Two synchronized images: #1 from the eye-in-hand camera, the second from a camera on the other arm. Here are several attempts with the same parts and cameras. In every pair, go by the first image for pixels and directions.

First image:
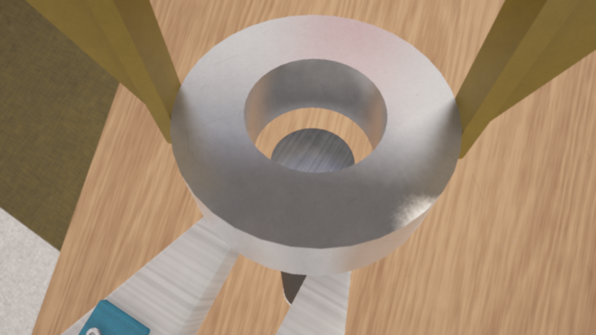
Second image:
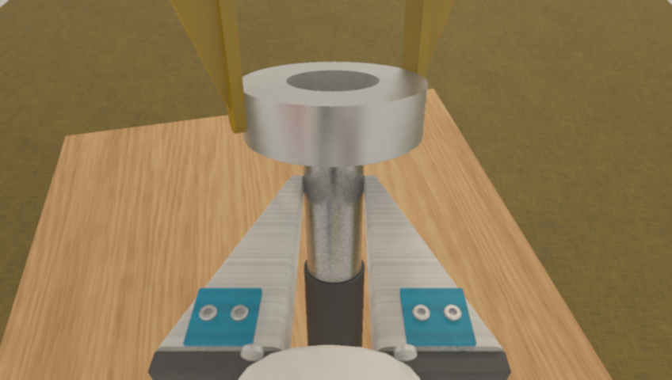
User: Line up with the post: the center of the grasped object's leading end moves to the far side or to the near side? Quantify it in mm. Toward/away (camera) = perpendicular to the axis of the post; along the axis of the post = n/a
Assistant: 0.0 mm
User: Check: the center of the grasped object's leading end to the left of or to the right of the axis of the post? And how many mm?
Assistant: 0.0 mm
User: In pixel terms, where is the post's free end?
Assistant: [312, 162]
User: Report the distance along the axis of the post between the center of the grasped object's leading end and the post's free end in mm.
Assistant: 3.7 mm

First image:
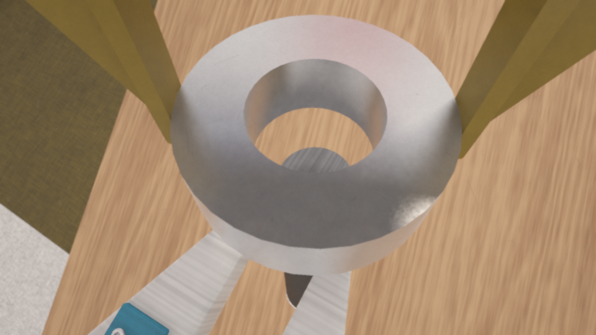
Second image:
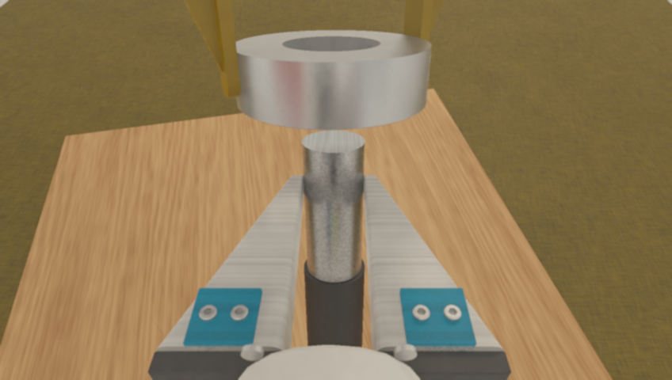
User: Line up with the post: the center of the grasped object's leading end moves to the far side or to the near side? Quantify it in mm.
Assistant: 1.8 mm to the far side
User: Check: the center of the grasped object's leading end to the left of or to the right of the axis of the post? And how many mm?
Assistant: 1.1 mm left
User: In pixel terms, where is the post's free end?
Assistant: [315, 178]
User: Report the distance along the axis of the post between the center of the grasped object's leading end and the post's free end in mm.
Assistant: 16.1 mm
